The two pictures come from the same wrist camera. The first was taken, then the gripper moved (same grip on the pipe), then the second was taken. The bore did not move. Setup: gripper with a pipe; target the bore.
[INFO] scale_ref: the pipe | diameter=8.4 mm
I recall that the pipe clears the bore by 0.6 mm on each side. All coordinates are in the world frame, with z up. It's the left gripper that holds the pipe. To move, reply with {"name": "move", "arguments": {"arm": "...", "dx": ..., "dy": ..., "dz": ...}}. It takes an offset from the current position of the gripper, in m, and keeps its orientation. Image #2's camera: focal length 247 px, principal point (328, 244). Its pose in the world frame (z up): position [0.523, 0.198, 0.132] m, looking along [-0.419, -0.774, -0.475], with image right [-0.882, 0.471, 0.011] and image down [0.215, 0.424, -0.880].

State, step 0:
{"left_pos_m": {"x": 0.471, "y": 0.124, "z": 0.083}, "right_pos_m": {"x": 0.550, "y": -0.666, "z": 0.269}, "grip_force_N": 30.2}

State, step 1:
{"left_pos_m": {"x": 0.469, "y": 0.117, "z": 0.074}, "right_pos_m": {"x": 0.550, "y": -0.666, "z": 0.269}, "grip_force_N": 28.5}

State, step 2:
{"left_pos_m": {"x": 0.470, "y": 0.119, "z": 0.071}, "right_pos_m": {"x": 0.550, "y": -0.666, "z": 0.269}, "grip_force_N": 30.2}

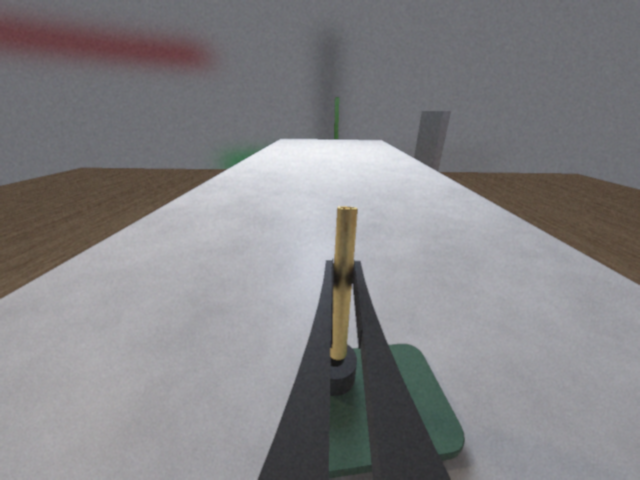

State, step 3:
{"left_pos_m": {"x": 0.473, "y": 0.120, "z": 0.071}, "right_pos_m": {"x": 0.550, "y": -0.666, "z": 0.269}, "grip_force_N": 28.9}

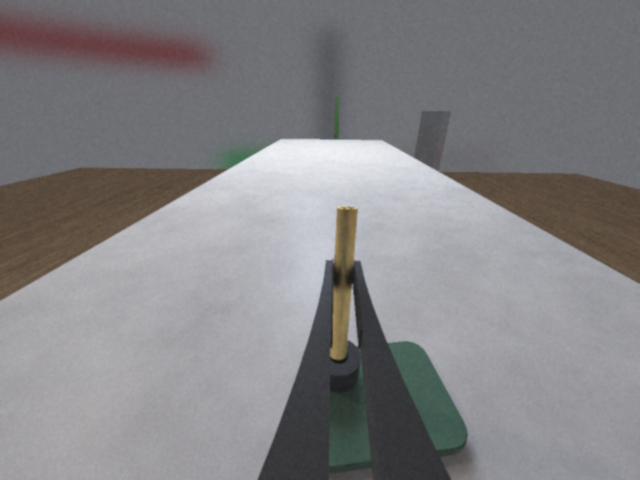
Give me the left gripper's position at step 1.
{"x": 0.469, "y": 0.117, "z": 0.074}

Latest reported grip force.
28.9 N

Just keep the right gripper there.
{"name": "move", "arguments": {"arm": "right", "dx": 0.000, "dy": 0.000, "dz": 0.000}}
